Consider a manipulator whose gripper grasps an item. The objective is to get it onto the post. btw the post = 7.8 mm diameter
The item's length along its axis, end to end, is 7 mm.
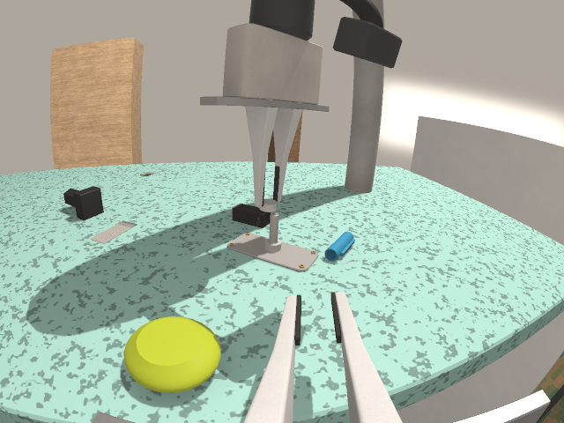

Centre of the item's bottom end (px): [267, 208]
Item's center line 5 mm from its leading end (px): [268, 203]
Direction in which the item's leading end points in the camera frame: [-0.12, 0.91, 0.39]
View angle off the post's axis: 69 deg
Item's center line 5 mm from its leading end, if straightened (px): [268, 203]
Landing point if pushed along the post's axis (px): [267, 211]
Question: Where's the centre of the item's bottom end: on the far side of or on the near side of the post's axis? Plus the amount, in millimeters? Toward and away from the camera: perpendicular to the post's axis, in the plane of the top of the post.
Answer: Hard to tell from this view: probably between 1.0 mm to the near side and 10.0 mm to the far side. A closer look or another angle would help.
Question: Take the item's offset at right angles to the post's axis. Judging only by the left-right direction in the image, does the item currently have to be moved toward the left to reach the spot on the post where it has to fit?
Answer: No
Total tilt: 4 deg
